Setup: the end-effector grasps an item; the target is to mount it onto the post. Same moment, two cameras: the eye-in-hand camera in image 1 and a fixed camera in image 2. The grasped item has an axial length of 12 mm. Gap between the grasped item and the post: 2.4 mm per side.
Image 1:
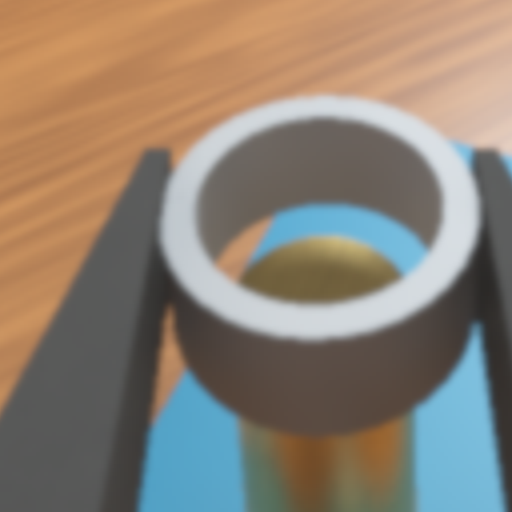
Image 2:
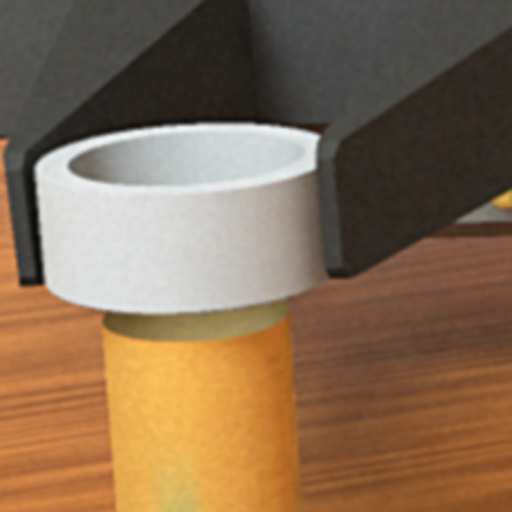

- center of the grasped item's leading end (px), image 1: (324, 295)
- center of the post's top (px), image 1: (320, 308)
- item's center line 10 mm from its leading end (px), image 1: (320, 217)
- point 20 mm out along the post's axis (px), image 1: (312, 153)
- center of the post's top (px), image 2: (196, 314)
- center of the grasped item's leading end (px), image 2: (194, 272)
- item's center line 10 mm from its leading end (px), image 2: (187, 177)
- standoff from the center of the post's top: 4 mm
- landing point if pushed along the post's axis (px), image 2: (196, 308)
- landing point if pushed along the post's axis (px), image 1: (325, 324)
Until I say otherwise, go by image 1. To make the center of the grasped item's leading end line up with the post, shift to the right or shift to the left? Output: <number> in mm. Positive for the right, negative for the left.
0
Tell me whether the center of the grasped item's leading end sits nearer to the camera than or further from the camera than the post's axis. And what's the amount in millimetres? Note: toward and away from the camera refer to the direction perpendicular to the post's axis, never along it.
nearer, 2 mm
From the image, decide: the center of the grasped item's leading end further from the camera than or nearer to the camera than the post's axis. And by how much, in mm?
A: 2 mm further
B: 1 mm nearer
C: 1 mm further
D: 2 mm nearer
D
